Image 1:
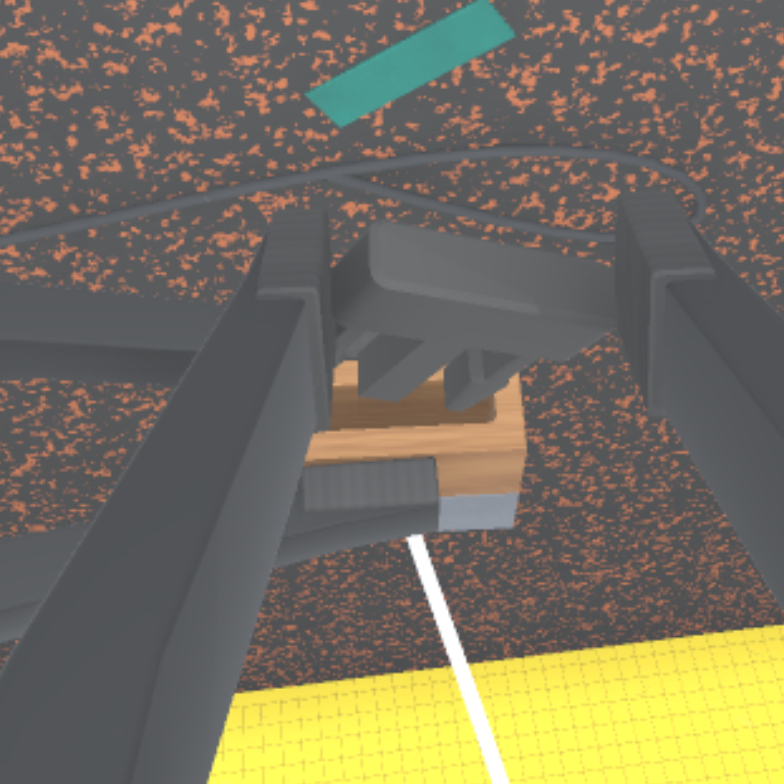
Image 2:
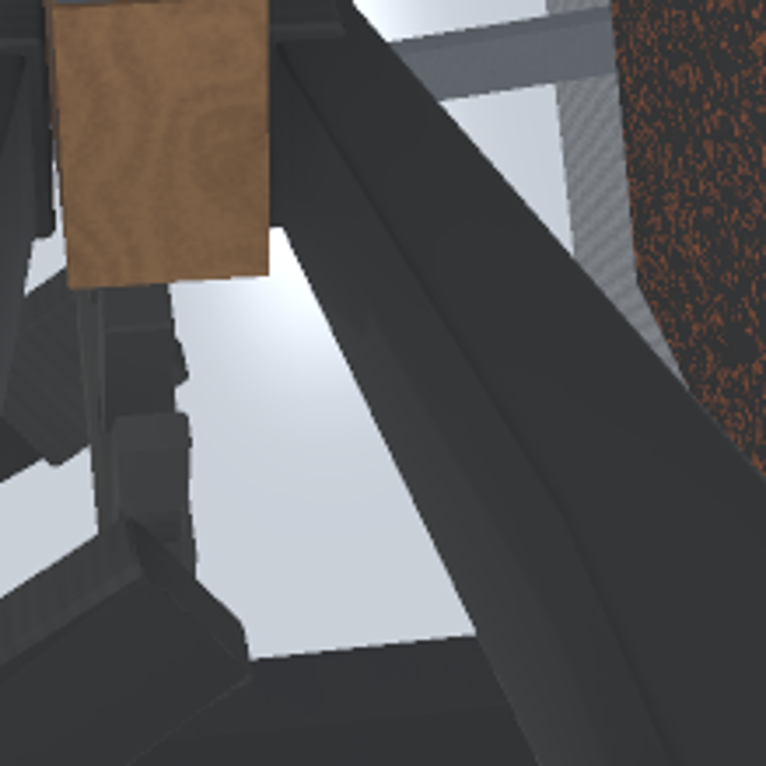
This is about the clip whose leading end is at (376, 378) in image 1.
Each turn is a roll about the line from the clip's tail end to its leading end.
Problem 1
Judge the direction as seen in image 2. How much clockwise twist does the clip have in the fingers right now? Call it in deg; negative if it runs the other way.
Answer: 0
